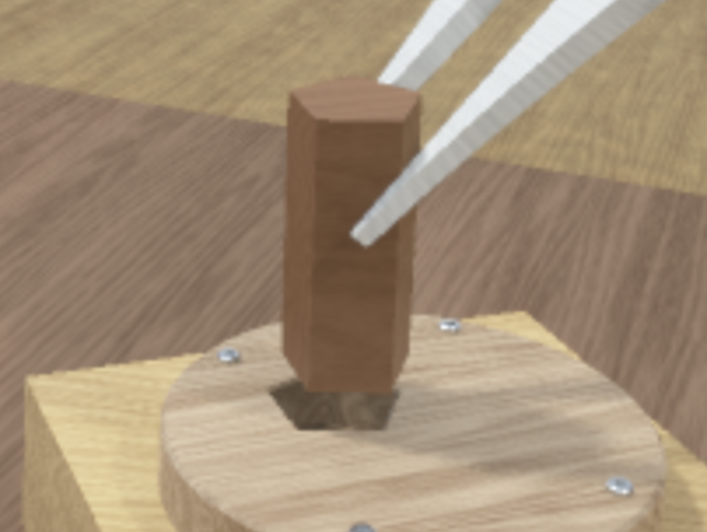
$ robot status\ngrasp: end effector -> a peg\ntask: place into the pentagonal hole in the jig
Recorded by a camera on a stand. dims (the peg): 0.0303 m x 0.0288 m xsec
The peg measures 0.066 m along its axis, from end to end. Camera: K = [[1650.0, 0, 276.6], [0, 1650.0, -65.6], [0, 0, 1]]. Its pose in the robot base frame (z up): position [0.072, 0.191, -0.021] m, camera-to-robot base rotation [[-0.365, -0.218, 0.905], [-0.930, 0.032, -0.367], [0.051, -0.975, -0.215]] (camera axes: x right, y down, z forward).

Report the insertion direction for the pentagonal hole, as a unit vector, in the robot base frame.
[0.00, 0.00, -1.00]
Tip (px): (346, 363)
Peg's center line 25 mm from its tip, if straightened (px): (353, 263)

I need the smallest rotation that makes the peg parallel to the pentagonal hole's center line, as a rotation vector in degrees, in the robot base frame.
[2, 2, 0]

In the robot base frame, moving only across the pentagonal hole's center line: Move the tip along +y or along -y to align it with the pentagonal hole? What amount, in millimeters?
+y, 1.4 mm
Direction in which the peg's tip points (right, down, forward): [-0.02, 0.97, 0.26]
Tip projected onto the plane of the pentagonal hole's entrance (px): (343, 403)
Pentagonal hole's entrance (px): (335, 400)

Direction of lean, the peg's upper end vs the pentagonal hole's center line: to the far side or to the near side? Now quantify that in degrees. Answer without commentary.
Near side, 2.7°

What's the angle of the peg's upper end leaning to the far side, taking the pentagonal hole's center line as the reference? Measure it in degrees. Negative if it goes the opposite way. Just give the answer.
-2.7
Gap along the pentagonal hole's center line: 10.2 mm
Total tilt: 3.0°
